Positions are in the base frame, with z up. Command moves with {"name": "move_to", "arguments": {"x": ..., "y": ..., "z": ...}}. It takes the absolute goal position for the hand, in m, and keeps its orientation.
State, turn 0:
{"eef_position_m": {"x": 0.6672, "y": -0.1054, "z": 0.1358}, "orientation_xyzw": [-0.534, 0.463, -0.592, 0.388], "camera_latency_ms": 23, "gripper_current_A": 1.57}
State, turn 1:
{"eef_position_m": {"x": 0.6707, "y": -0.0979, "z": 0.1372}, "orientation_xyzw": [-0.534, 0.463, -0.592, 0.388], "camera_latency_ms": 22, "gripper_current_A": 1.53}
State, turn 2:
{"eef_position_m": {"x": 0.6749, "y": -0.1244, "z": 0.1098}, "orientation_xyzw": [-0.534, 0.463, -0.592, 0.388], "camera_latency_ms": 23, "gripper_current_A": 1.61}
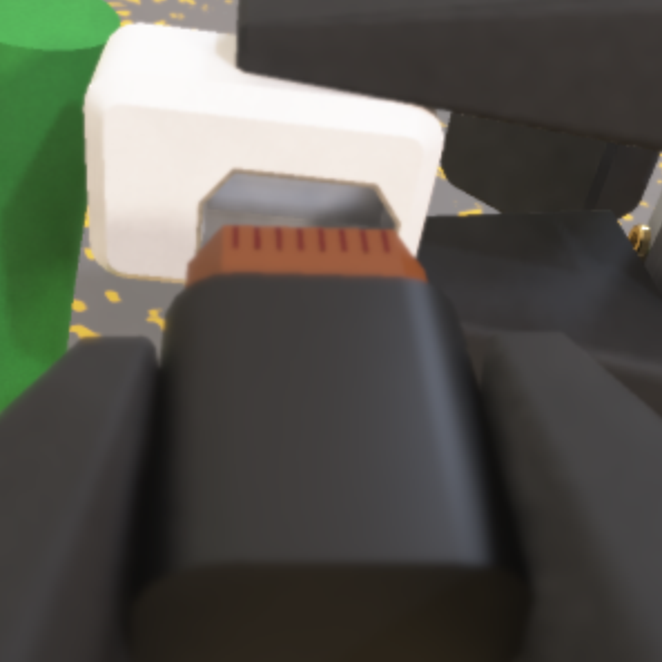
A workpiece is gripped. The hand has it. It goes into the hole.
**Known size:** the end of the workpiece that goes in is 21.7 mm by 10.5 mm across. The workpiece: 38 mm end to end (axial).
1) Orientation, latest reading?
[-0.534, 0.463, -0.592, 0.388]

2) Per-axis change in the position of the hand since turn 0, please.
{"x": 0.0077, "y": -0.0190, "z": -0.0260}

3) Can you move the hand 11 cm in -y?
{"name": "move_to", "arguments": {"x": 0.6749, "y": -0.2344, "z": 0.1098}}
